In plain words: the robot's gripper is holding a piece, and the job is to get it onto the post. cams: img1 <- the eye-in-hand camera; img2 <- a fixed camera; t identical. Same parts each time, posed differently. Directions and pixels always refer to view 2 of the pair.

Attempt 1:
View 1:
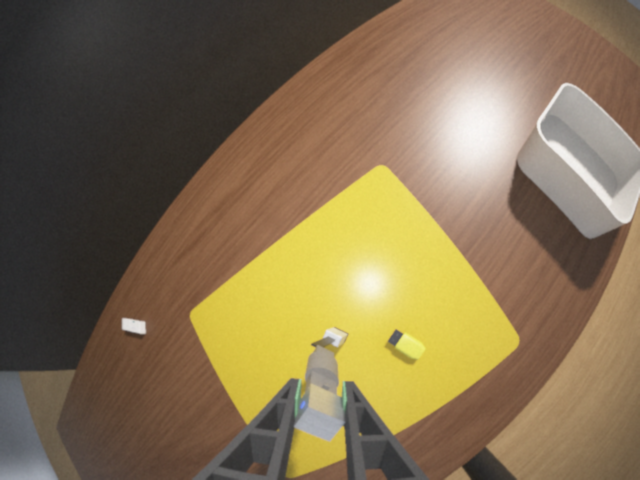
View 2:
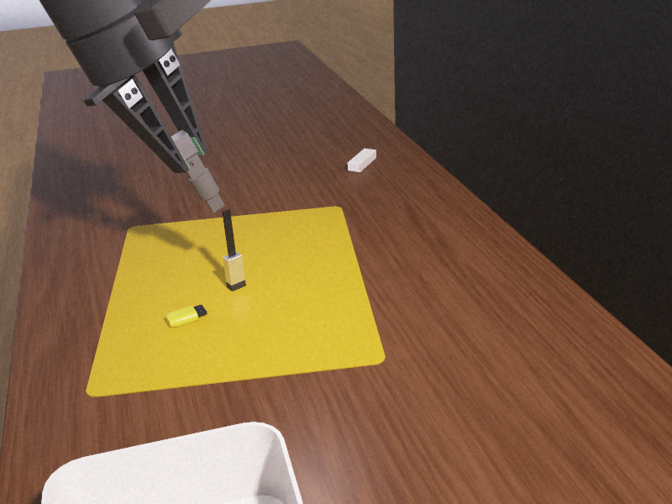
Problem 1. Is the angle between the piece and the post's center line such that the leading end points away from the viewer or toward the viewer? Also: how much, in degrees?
2 degrees away
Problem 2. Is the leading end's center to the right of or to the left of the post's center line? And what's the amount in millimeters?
7 mm left
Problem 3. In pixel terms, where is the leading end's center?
[218, 208]
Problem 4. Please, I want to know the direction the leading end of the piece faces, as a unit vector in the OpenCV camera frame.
[0.38, 0.76, 0.53]
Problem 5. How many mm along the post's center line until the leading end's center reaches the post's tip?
5 mm

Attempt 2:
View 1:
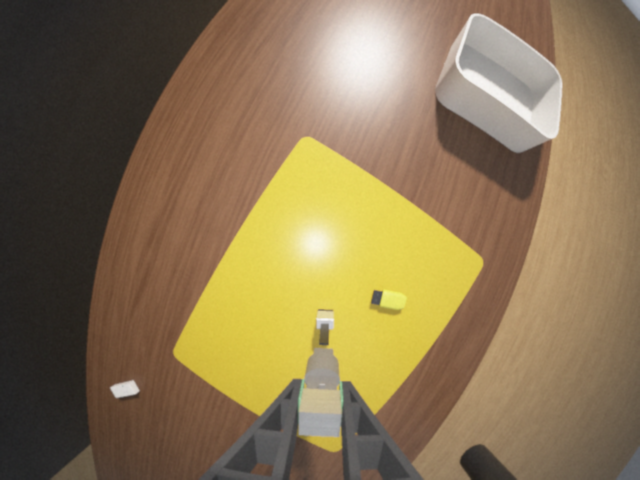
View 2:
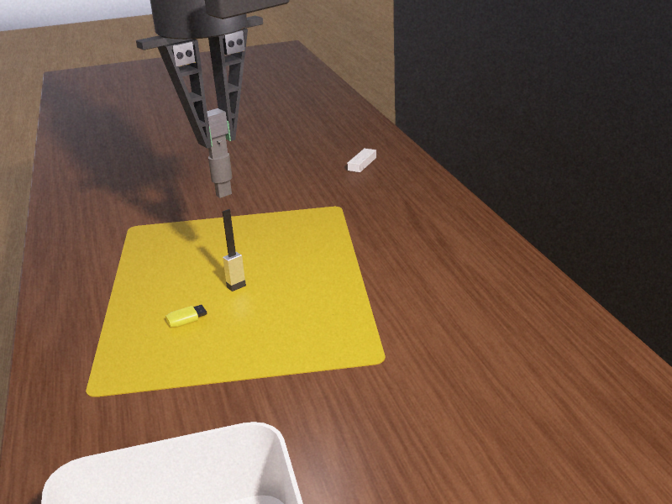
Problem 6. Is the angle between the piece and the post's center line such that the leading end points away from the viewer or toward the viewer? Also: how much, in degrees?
0 degrees
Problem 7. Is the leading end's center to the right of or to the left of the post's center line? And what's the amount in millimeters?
0 mm
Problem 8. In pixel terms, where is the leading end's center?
[224, 195]
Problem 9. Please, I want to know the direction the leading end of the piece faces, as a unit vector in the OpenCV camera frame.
[0.05, 0.87, 0.49]
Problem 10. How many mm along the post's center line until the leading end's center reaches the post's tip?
15 mm

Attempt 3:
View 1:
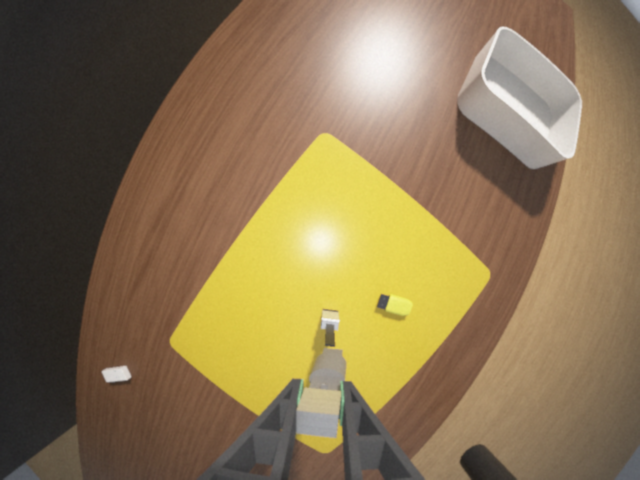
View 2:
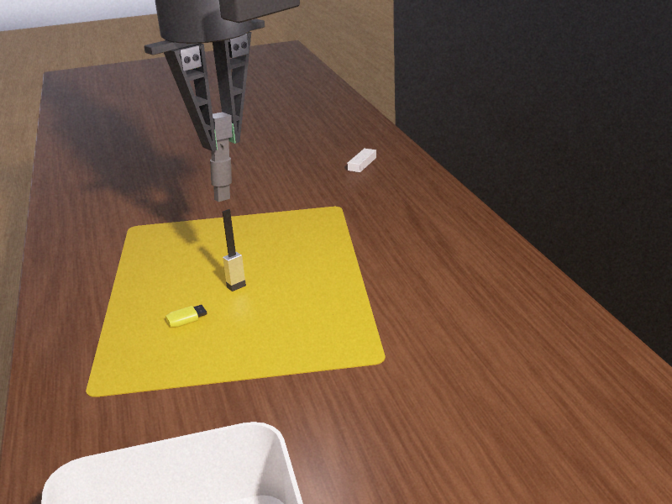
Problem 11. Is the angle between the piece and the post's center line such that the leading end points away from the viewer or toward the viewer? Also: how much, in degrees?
3 degrees toward
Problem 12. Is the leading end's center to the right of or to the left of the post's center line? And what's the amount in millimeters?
2 mm left
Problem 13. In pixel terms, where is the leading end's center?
[222, 199]
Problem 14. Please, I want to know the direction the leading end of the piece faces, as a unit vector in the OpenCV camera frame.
[-0.02, 0.90, 0.43]
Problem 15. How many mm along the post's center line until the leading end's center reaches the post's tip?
12 mm

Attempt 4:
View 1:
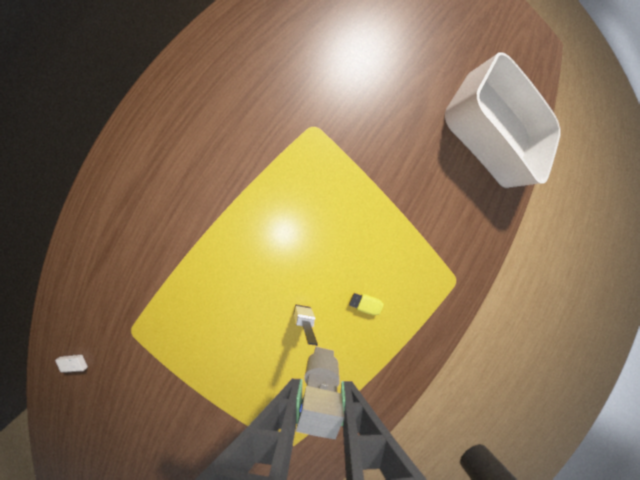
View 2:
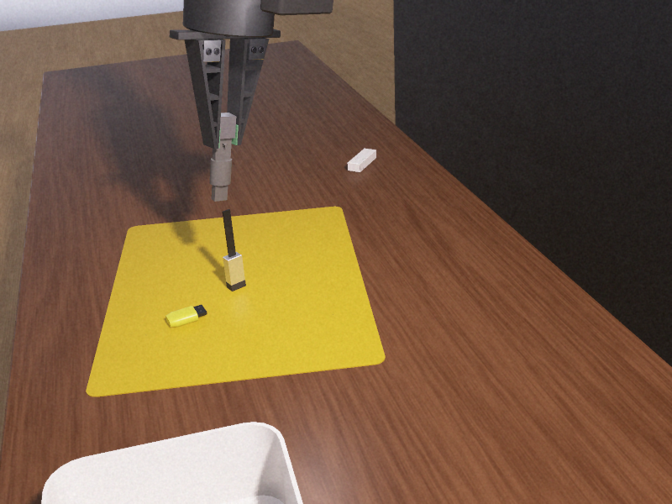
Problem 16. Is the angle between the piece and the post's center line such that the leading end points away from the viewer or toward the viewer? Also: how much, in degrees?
5 degrees toward
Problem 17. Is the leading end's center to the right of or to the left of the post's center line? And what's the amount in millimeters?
5 mm left
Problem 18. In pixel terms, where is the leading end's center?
[219, 199]
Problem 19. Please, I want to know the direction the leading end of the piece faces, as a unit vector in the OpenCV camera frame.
[-0.11, 0.92, 0.38]
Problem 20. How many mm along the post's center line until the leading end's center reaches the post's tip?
12 mm

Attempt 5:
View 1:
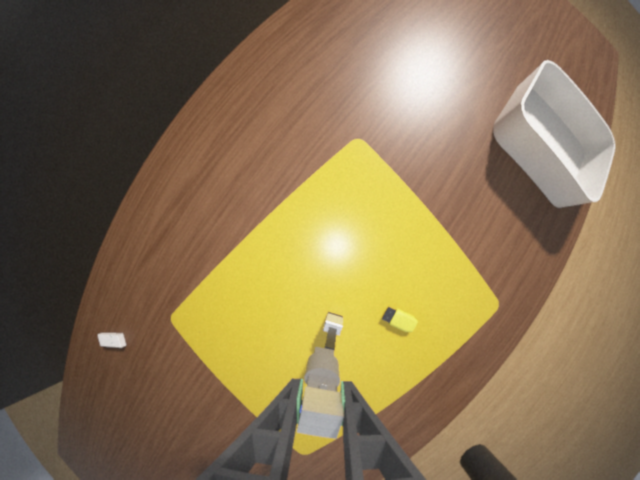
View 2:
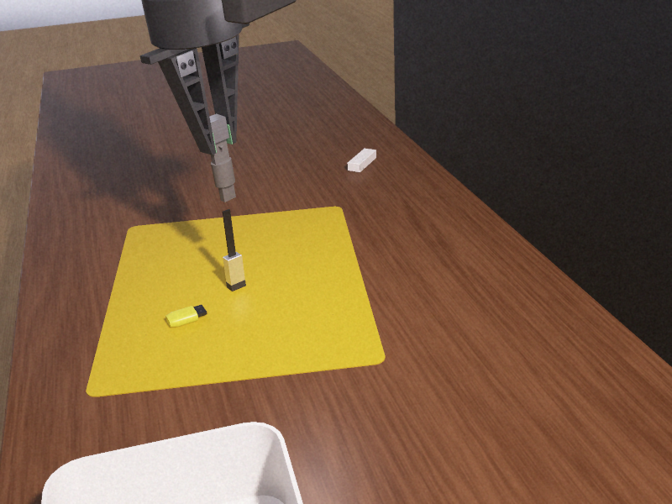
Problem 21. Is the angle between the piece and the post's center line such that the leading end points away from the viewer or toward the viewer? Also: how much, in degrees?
2 degrees away
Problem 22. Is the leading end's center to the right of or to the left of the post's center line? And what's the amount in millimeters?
3 mm right
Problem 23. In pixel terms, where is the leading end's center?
[228, 198]
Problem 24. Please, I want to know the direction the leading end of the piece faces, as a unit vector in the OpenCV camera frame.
[0.10, 0.85, 0.51]
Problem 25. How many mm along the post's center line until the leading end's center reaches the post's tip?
10 mm
